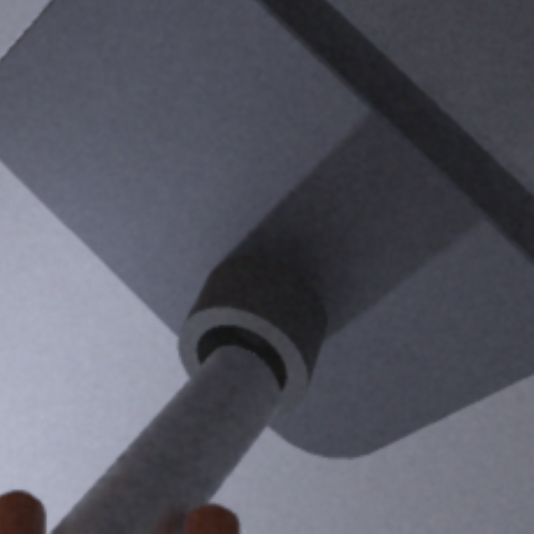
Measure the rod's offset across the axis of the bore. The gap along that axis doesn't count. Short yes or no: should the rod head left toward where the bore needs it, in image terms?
Yes

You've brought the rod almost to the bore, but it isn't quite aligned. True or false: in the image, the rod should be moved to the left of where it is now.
True

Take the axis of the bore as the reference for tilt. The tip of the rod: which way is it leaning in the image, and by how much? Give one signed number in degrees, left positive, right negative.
-13°

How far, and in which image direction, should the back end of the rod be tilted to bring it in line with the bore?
13° to the right

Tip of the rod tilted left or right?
Right

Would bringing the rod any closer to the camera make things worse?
Yes

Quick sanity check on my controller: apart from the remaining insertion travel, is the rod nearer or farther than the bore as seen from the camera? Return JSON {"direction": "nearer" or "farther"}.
{"direction": "nearer"}

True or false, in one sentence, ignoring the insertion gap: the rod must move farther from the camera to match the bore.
True, it must move farther from the camera.
